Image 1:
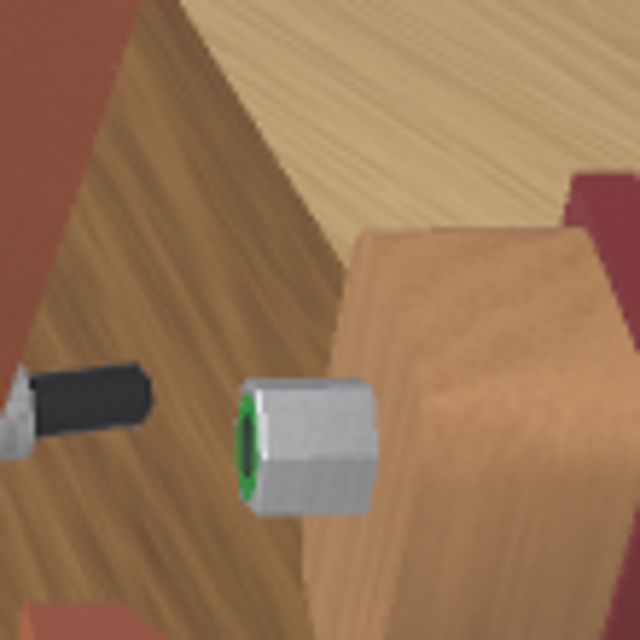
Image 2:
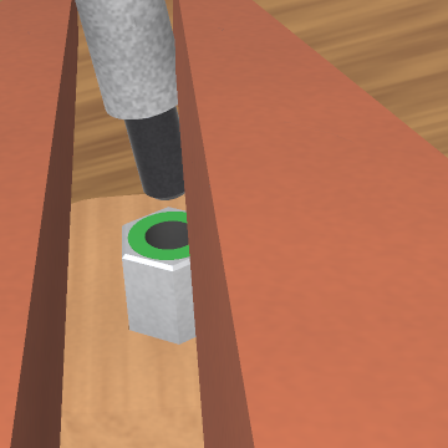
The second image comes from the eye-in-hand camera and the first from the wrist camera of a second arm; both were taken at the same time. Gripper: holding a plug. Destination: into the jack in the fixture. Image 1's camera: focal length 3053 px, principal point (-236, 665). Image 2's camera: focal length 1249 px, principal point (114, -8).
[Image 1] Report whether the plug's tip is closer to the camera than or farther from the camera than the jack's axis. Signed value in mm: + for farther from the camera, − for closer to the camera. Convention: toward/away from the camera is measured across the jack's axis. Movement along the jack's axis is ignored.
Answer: -3.2
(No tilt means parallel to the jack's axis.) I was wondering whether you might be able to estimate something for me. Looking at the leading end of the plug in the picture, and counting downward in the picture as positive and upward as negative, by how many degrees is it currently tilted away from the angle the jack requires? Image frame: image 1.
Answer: -6°
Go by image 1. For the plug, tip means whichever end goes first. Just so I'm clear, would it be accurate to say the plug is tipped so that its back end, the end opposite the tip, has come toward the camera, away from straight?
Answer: Yes
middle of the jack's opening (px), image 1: (247, 446)
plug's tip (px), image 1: (146, 392)
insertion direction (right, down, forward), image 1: [1.00, -0.02, 0.04]
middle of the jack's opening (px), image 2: (170, 235)
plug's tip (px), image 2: (170, 190)
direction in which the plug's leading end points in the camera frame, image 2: [0.24, 0.90, 0.36]
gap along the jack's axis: 9.3 mm
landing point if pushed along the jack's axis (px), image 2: (176, 264)
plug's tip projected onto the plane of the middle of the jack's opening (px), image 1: (254, 391)
